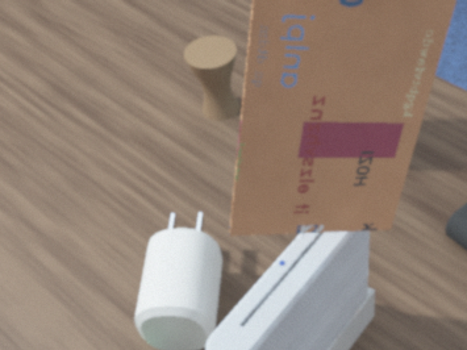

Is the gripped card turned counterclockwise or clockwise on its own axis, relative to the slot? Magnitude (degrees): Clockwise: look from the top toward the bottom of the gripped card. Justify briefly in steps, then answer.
Across its bottom, its midline runs from (233,235) to (386,229)
Matched to the slot, that would run from (265,267) to (353,202)
So it's rolled about 40° clockwise
=> clockwise, 40°

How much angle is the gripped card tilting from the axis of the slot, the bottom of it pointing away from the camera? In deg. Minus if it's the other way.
-14

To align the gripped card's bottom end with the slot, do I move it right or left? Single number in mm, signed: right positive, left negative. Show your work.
Bottom at (312,232), slot at (291,268)
Gap along the axis ≈ 14.5 mm
Pushed straight in, it lands at (314,260)
Its miss has a component of 24.1 px right
Scale that way ≈ 2.99 px/mm
Offset = 24.1 / 2.99 = 8.1 mm
=> -8.1

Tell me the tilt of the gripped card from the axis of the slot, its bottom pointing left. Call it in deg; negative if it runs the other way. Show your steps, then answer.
Bottom at (312,232)
50 mm back along its center line: (342,81)
If it were straight, that would be at (303,106)
The difference has a component of 42.6 px right
At about 3.78 px/mm, that's 42.6 / 3.78 = 11.3 mm
Its top leans asin(11.3 / 50) = 13° that way, so its bottom points left
=> +13

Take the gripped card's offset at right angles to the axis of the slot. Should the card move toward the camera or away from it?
toward
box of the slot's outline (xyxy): [242, 217, 335, 324]
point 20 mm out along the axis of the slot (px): (286,228)
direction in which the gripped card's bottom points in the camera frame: [-0.15, 0.74, 0.65]
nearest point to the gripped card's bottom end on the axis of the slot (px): (287,240)
